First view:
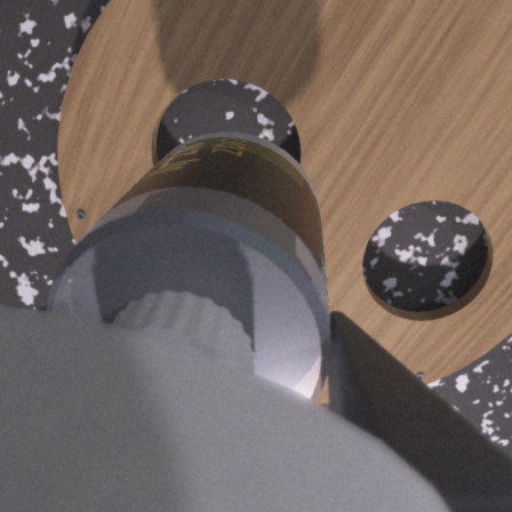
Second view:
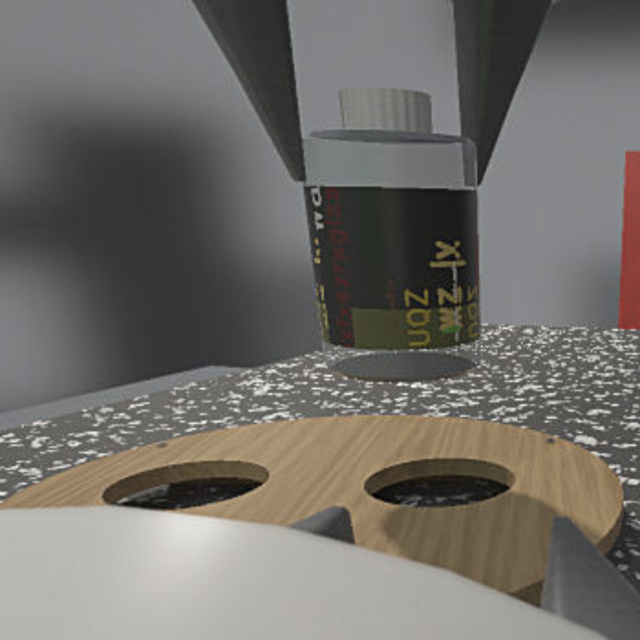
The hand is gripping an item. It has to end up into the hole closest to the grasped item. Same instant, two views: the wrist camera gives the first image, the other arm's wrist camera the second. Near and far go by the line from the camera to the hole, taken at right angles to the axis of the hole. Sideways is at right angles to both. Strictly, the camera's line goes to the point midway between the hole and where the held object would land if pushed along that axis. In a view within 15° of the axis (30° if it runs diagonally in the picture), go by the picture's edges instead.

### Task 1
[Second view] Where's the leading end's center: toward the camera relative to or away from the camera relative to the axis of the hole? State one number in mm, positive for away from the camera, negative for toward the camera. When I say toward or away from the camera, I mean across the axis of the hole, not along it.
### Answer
7
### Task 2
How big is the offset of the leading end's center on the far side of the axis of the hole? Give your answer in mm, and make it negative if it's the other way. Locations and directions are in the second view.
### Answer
7
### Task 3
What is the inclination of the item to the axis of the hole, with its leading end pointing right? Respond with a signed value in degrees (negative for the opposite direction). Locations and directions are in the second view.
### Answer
-1
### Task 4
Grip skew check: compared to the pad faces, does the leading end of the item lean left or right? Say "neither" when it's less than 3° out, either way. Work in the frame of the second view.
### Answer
neither
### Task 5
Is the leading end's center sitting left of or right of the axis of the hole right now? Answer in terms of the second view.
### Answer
left
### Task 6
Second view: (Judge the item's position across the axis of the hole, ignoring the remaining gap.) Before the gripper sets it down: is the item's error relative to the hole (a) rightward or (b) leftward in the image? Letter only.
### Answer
b
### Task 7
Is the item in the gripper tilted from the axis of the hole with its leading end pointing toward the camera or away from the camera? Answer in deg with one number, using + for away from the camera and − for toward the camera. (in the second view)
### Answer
2
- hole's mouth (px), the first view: [224, 153]
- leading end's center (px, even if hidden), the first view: [229, 218]
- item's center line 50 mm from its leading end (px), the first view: [201, 294]
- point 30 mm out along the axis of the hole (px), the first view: [212, 176]
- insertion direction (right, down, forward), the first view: [0.08, -0.58, 0.81]
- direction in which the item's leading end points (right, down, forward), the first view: [0.08, -0.55, 0.83]
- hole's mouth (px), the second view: [440, 480]
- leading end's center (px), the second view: [405, 366]
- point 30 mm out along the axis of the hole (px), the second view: [435, 404]
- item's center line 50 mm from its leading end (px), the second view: [394, 218]
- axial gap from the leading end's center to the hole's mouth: 44 mm
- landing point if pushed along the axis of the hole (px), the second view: [414, 476]
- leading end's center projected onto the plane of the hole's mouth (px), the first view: [244, 176]
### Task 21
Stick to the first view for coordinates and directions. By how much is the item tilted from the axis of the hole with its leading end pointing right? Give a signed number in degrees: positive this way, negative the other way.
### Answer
1
